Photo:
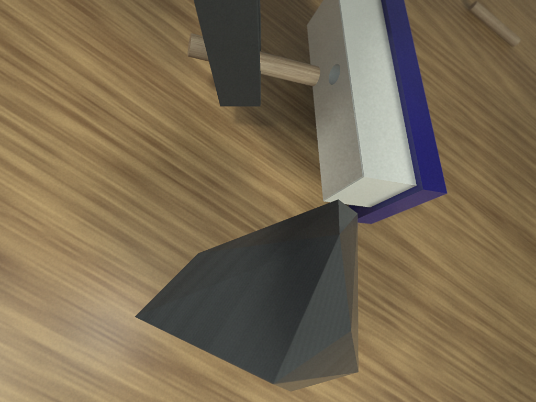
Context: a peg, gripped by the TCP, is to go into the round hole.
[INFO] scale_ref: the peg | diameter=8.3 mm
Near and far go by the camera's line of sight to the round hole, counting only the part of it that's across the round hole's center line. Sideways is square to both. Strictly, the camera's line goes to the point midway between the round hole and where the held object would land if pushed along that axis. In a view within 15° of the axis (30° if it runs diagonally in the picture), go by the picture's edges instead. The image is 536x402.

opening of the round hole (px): (334, 74)
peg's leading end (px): (315, 76)
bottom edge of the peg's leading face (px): (312, 86)
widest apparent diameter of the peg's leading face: 21 px
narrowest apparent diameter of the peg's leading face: 8 px
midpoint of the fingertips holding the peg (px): (241, 68)
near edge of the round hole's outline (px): (339, 75)
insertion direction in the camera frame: [0.92, 0.11, 0.39]
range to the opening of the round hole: 16.3 cm
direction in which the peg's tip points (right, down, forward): [0.93, 0.09, 0.35]
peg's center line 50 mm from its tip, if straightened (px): (200, 43)
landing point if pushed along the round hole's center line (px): (332, 81)
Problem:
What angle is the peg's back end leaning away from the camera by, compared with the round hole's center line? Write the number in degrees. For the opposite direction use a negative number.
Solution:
2
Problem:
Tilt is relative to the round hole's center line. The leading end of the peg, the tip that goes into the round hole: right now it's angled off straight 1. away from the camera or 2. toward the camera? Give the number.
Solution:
2
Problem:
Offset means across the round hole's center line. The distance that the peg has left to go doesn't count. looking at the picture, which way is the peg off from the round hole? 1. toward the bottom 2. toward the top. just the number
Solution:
1
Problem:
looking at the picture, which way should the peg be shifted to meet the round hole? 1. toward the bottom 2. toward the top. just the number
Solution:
2
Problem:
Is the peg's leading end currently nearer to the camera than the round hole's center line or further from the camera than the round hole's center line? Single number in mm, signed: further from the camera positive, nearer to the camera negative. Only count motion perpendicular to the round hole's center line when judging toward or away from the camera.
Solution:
0.2
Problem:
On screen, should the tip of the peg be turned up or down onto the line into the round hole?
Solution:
down
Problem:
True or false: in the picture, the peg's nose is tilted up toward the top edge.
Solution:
True
